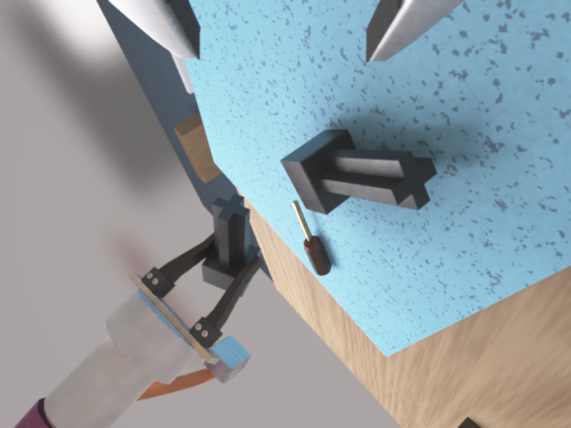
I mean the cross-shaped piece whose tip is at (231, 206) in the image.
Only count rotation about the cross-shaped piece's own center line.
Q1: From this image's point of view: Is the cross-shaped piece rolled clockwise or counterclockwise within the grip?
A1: Counterclockwise
